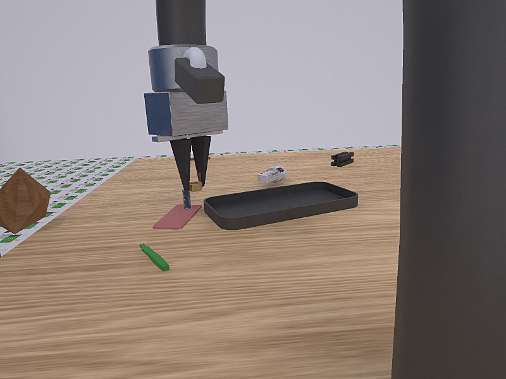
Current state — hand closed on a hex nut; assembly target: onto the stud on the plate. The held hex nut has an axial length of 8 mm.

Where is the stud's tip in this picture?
[185, 189]

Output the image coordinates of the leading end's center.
[194, 189]

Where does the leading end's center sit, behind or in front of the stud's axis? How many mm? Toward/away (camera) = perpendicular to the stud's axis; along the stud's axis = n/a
Hard to tell from this view: probably between 16.0 mm in front and 5.0 mm behind. I'd look again from closer, or from another side.

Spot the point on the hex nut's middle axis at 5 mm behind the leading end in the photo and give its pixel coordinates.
[194, 185]

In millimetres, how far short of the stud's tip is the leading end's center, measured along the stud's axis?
0.4 mm

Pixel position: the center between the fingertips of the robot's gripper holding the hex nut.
[194, 188]

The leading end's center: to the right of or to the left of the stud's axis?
Right

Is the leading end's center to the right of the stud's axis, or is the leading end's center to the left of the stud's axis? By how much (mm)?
Right, 10.7 mm

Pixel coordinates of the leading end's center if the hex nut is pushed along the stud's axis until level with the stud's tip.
[194, 190]

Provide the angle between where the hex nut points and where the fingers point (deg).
0°
